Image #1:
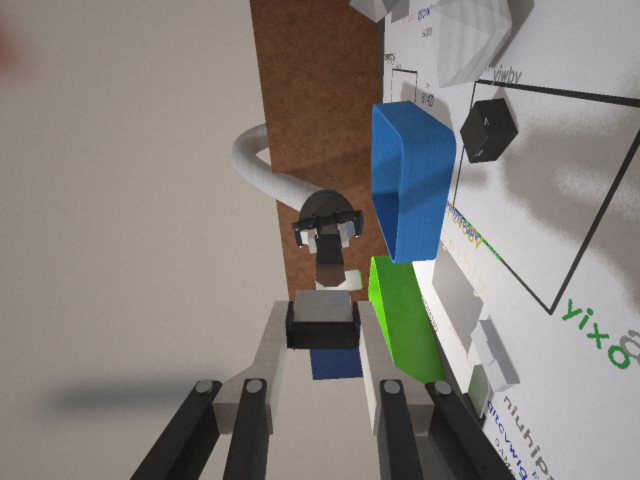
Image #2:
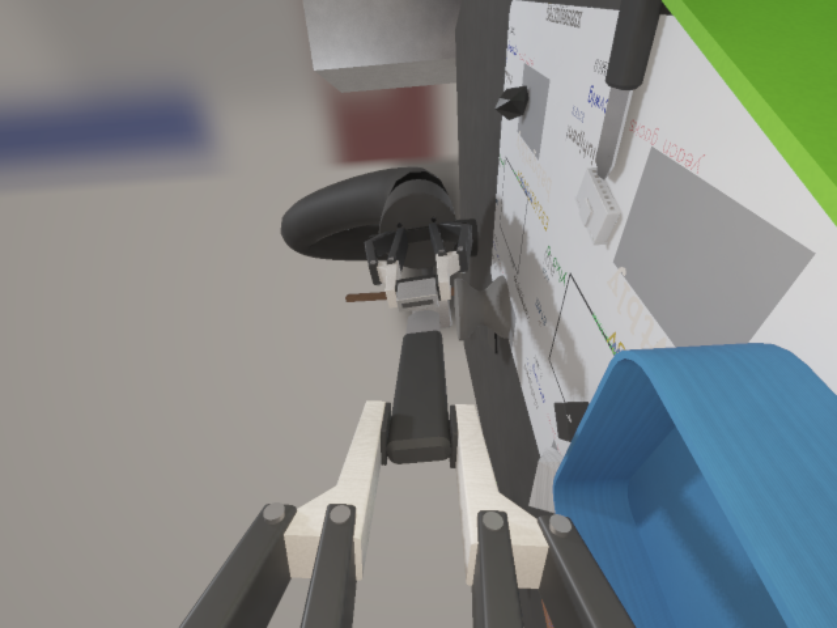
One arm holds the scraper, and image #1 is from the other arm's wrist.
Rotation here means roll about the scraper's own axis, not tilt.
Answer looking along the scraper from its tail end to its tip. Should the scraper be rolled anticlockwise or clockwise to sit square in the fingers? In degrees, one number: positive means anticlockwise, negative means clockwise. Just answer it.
-10
